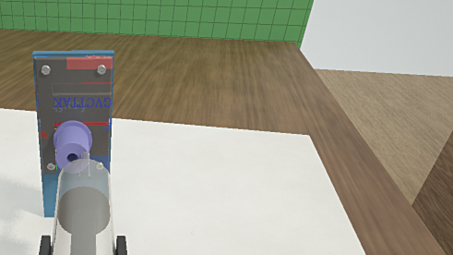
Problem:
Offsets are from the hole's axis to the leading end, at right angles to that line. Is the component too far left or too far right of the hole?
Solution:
right

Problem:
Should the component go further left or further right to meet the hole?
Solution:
left

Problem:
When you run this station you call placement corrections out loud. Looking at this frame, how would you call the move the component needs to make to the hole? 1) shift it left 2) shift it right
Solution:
1

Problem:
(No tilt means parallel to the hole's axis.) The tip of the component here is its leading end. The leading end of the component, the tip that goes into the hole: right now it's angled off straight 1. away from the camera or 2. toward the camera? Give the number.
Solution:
2

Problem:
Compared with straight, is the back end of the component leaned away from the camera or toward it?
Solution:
Away from the camera

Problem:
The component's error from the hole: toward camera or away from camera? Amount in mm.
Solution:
Toward camera, 2.1 mm.
